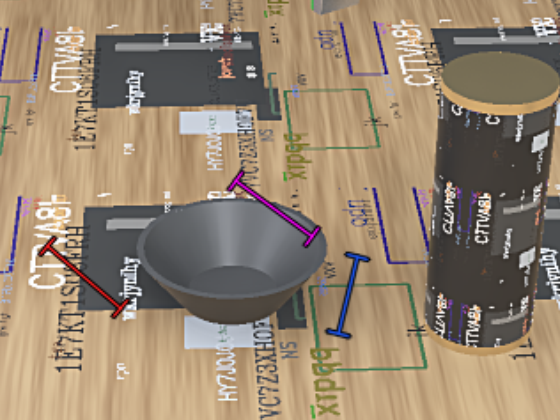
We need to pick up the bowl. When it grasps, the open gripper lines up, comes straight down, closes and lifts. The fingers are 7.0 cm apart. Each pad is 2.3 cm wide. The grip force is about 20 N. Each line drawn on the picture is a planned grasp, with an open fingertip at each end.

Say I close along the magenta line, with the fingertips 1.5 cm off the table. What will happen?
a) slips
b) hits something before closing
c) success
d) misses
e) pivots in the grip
b
